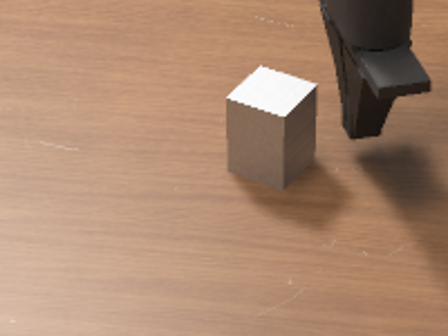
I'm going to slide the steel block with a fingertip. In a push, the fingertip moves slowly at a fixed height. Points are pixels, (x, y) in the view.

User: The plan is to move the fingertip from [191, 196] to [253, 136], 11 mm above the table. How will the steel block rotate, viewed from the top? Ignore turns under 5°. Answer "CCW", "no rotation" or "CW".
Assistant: CW
